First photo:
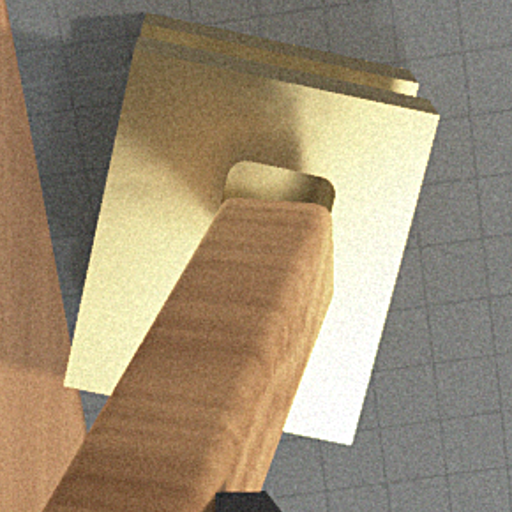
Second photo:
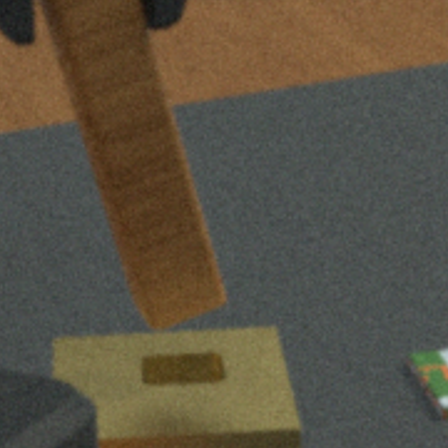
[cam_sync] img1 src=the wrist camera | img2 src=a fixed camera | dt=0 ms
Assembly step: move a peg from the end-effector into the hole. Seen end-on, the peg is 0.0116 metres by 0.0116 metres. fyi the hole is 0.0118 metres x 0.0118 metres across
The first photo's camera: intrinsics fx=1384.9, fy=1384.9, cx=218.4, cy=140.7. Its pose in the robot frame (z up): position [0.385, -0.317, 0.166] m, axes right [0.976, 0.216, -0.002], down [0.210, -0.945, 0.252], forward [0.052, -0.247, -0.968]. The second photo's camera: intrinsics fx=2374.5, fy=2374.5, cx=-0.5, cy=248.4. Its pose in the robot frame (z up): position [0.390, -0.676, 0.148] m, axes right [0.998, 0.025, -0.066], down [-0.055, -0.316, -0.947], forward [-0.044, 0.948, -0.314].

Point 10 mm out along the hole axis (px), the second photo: (179, 302)
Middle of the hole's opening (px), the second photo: (182, 368)
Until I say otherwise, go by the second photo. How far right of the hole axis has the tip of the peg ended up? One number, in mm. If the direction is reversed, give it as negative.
0.0
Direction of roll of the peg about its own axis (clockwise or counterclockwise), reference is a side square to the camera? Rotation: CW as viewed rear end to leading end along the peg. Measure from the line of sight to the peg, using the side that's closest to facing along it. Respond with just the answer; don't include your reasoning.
Counterclockwise
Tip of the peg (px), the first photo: (276, 252)
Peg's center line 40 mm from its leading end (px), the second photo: (105, 54)
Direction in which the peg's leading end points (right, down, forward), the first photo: [0.26, -0.40, 0.88]
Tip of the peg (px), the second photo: (179, 299)
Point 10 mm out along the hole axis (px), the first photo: (276, 251)
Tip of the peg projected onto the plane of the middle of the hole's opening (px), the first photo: (273, 220)
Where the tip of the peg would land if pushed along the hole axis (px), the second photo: (182, 368)
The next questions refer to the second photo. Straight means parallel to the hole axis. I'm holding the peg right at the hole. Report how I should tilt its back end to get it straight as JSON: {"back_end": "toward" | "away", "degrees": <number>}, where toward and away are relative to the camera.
{"back_end": "away", "degrees": 13}
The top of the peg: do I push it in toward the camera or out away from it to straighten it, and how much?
Out away from the camera, 13 degrees
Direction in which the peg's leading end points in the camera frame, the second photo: [0.28, 0.82, 0.49]
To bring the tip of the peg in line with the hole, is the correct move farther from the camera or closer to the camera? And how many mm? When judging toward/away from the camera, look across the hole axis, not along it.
0.0 mm
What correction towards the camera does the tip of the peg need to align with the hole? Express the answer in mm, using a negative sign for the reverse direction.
0.0
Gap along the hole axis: 10.5 mm
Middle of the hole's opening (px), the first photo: (273, 220)
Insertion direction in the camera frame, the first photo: [0.00, -0.25, 0.97]
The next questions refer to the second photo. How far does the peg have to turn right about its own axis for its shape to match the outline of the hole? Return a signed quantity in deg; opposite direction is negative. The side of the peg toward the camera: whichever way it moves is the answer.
-14
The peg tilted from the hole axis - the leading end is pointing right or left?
Right
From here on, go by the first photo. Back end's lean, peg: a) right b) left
b
